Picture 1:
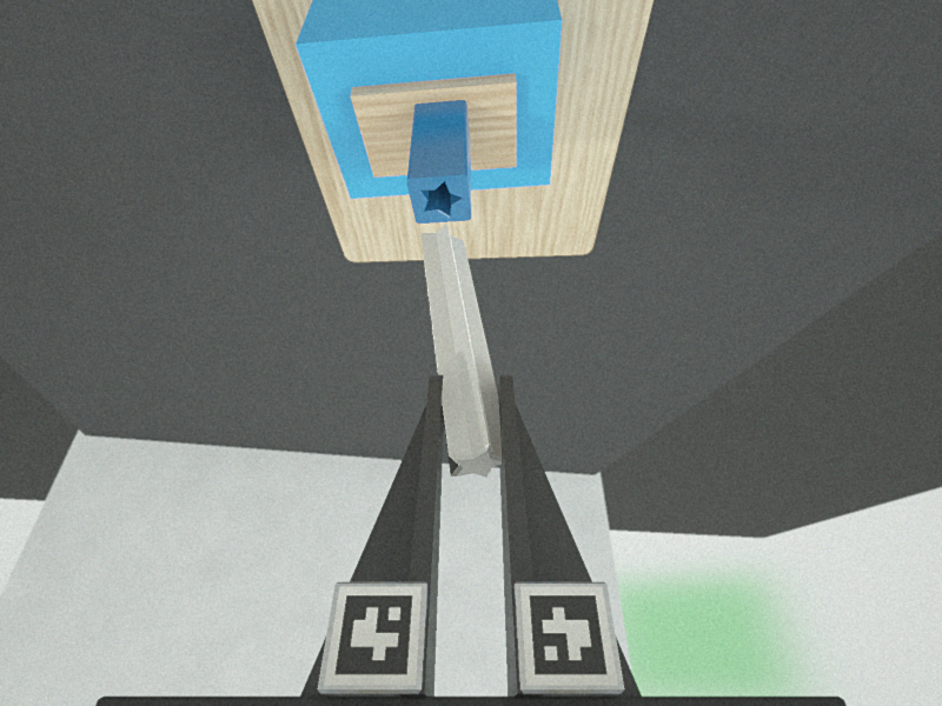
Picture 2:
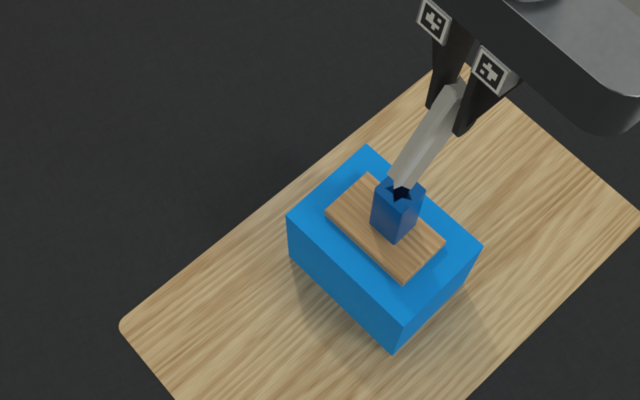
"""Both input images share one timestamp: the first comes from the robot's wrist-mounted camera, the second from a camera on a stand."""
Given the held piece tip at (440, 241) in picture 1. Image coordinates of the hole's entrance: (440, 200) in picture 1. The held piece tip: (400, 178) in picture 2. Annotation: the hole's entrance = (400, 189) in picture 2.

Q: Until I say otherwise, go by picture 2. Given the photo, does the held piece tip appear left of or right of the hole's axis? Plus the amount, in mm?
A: 1.4 mm left

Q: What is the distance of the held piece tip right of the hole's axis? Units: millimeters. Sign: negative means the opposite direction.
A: -1.4

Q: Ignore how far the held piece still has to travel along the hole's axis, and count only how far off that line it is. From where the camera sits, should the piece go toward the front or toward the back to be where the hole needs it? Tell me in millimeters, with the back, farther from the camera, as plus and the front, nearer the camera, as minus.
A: +2.7 mm

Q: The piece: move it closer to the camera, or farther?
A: Farther

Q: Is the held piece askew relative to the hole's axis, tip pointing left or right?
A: Left

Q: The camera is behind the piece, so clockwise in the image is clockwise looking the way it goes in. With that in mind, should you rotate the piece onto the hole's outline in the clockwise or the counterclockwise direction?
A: Rotate it in the counterclockwise direction.

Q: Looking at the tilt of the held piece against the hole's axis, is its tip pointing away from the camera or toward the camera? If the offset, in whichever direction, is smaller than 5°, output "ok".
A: ok

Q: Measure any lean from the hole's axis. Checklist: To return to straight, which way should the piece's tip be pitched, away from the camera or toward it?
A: The tip should be pitched 3.0° away from the camera.
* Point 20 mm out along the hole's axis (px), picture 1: (438, 236)
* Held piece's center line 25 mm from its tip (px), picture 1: (447, 283)
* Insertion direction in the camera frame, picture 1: [-0.01, -0.84, 0.54]
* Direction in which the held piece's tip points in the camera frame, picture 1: [-0.14, -0.74, 0.66]
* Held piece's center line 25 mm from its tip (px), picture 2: (414, 159)
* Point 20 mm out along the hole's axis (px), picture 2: (403, 175)
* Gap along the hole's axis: 19.5 mm
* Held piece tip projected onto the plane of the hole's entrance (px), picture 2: (397, 193)
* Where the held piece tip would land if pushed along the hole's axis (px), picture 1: (441, 206)
